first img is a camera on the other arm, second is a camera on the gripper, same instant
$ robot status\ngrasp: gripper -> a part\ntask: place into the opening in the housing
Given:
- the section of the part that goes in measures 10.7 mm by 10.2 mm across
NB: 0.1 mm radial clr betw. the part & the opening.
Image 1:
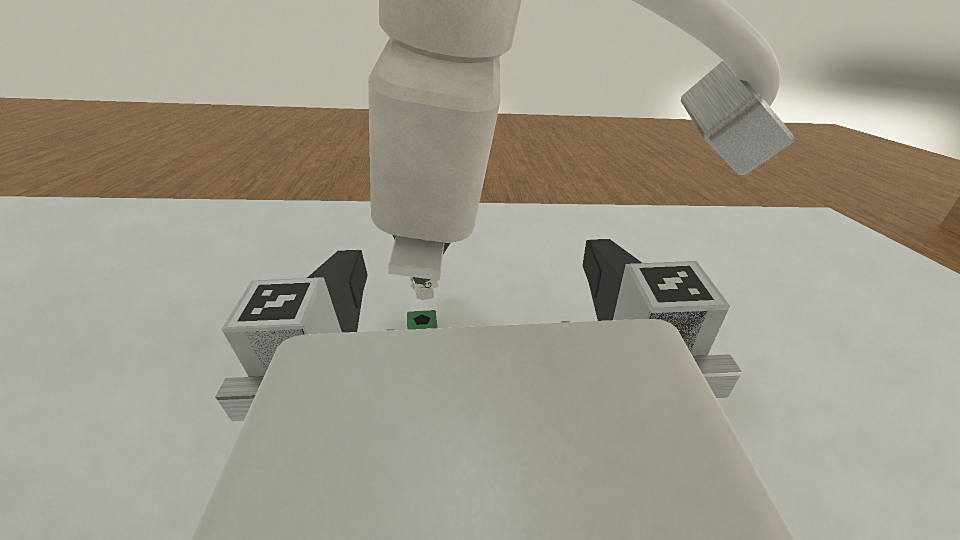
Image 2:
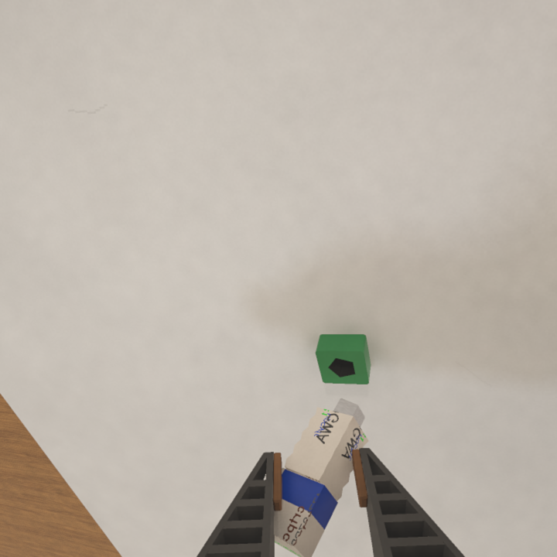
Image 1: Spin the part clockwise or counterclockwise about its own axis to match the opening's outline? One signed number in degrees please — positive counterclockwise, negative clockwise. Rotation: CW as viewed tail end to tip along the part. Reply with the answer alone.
-14
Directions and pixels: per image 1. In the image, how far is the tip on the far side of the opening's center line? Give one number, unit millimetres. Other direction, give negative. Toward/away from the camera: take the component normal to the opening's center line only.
-6.3
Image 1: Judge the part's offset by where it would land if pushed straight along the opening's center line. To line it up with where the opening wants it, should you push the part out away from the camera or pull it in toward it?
Push out
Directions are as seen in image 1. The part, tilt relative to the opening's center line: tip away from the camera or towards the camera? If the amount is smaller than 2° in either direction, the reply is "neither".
Towards
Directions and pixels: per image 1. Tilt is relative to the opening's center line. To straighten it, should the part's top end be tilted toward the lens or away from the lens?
Toward the lens, 20 degrees.
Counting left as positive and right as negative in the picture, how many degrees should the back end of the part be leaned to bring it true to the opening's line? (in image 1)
-7°
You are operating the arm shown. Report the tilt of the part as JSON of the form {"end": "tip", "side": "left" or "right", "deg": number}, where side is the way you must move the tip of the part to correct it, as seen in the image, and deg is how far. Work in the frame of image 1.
{"end": "tip", "side": "left", "deg": 7}
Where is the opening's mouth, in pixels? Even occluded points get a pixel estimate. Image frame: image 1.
(421, 319)
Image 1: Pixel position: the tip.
(426, 297)
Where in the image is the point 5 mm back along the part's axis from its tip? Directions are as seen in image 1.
(425, 289)
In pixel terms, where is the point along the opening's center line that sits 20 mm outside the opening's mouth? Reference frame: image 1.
(421, 293)
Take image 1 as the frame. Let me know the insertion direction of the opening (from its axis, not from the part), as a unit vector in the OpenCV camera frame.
[-0.04, 0.85, 0.52]
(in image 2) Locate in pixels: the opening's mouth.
(342, 367)
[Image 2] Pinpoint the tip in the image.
(350, 408)
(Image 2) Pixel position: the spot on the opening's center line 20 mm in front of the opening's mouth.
(335, 409)
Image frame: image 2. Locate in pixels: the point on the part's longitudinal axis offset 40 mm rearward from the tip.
(292, 517)
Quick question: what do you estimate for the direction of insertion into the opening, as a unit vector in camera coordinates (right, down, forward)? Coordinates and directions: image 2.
[0.23, -0.58, 0.78]
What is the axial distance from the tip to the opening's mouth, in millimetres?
21.5 mm
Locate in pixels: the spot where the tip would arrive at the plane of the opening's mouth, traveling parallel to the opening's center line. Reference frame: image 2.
(357, 362)
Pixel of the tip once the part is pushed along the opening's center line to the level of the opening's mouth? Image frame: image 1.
(427, 325)
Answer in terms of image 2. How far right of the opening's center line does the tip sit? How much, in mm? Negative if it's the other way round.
5.4
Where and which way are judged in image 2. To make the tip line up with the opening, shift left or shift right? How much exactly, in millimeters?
Left, 5.4 mm
